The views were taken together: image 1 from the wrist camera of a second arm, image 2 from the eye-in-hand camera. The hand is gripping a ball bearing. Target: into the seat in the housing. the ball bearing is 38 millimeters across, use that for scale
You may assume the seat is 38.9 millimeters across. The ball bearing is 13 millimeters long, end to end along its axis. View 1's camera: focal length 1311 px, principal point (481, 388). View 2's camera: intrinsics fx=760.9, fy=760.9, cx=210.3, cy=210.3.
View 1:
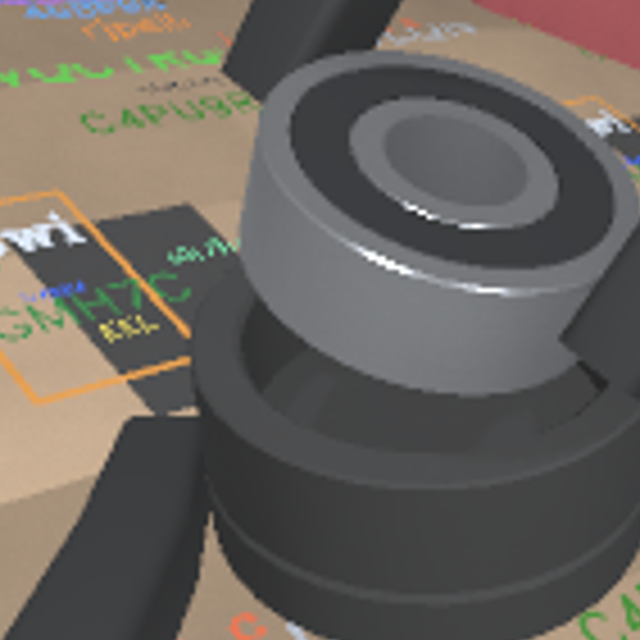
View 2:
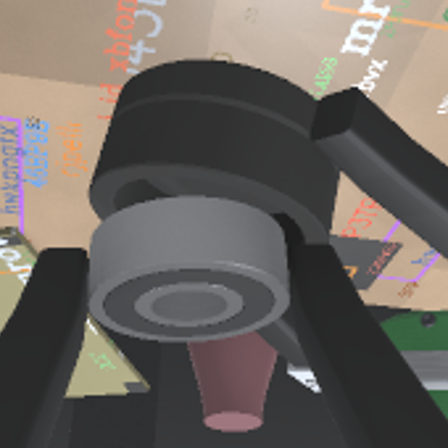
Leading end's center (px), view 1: (424, 261)
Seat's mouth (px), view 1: (430, 324)
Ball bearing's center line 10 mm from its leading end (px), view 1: (449, 181)
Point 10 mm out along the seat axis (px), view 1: (430, 241)
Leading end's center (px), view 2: (187, 246)
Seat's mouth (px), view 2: (206, 227)
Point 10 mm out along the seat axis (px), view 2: (195, 272)
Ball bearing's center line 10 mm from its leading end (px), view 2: (189, 293)
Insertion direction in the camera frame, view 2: [0.21, -0.89, 0.41]
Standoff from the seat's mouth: 5.7 mm
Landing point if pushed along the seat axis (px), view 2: (194, 220)
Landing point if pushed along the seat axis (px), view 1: (425, 307)

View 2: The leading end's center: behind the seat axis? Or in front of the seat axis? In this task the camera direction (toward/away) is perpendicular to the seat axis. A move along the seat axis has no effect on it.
In front

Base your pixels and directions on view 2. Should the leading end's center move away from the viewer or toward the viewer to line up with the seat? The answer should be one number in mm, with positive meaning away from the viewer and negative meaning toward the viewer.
1.7

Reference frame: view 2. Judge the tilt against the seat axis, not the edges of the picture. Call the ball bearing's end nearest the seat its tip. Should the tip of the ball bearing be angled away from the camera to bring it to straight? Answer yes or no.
no

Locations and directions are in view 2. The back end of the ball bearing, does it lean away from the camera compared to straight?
No

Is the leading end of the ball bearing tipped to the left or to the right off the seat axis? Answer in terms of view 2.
Left
